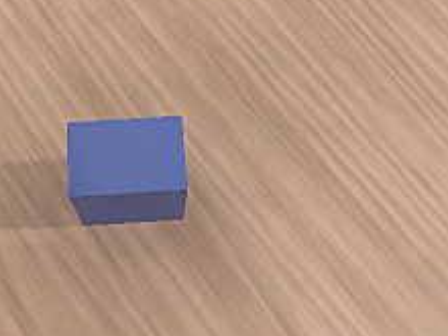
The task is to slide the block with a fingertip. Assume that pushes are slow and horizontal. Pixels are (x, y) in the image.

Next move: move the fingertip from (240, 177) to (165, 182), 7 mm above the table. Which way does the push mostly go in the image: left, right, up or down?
left

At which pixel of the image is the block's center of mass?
(129, 174)

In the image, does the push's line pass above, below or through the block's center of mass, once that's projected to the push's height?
Through it

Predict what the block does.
It slides along with almost no turn.
